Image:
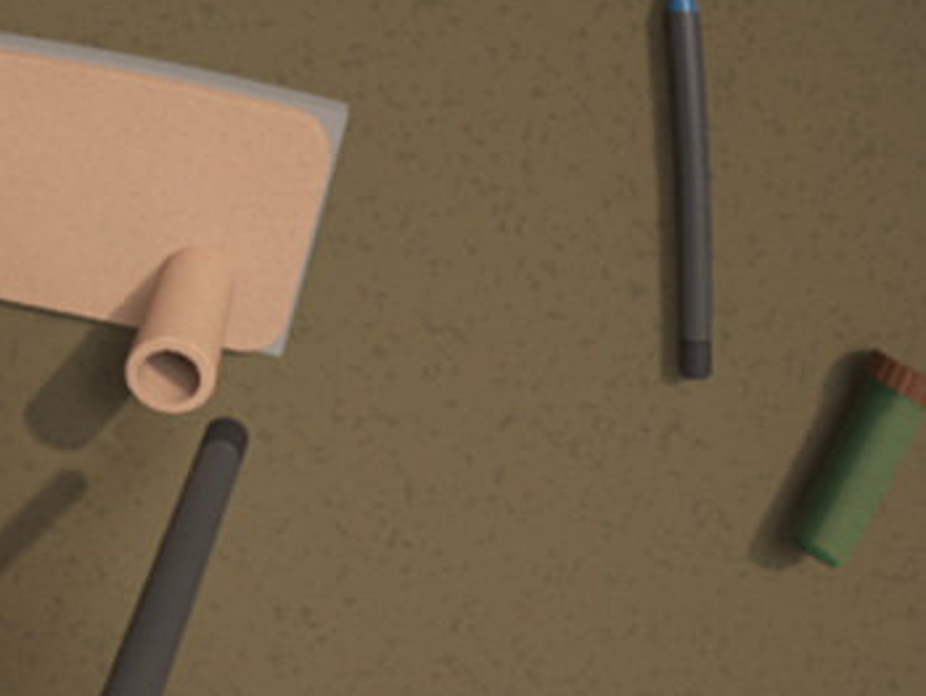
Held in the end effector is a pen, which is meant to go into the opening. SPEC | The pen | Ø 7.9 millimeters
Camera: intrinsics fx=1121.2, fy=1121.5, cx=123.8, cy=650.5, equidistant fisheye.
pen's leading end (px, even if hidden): (228, 432)
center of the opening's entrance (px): (169, 377)
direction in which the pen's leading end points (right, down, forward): [0.27, -0.69, 0.67]
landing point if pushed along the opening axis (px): (235, 395)
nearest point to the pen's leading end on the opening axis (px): (159, 413)

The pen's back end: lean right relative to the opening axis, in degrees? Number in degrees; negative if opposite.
-5.4

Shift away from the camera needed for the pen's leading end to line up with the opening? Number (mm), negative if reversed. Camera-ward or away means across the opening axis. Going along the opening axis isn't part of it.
-0.5
